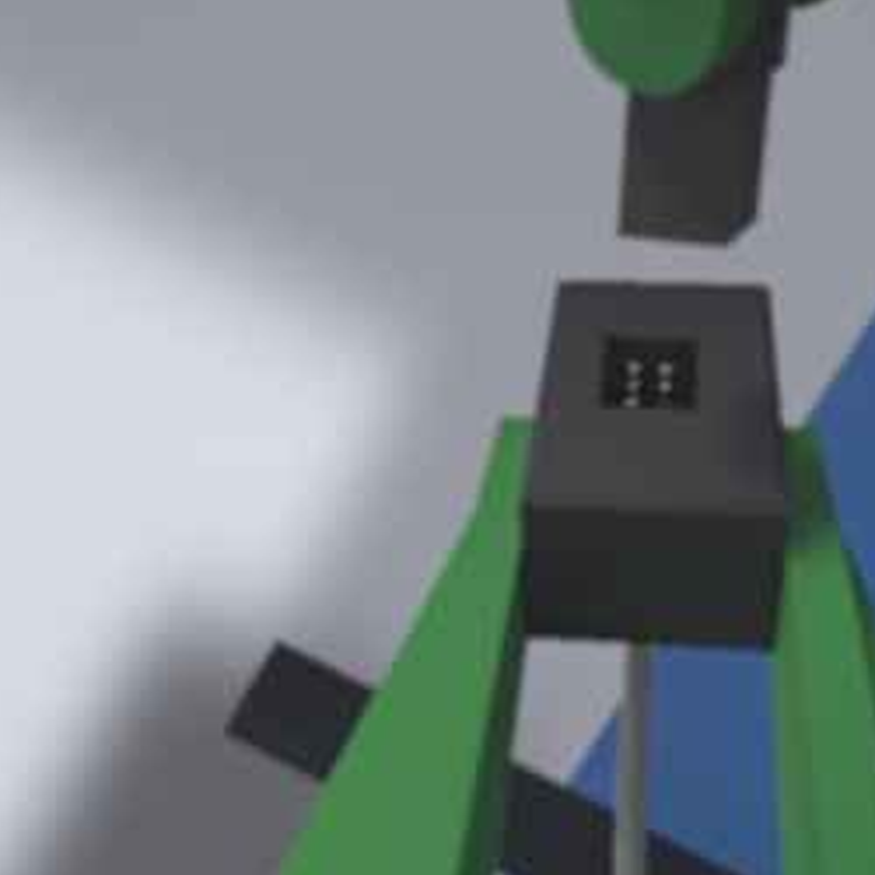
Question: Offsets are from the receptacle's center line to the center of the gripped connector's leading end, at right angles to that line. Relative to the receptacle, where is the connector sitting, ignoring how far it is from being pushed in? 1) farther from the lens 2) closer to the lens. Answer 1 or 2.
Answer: 2
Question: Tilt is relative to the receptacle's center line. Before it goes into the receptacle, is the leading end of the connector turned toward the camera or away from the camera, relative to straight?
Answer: toward
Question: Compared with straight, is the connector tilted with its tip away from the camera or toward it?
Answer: It's tilted with its tip toward the camera.
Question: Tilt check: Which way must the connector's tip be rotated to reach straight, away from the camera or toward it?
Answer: The tip must be rotated 16° away from the camera.
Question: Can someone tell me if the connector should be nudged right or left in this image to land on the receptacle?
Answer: It should be nudged left.
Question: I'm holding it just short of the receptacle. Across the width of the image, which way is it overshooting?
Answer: To the right.
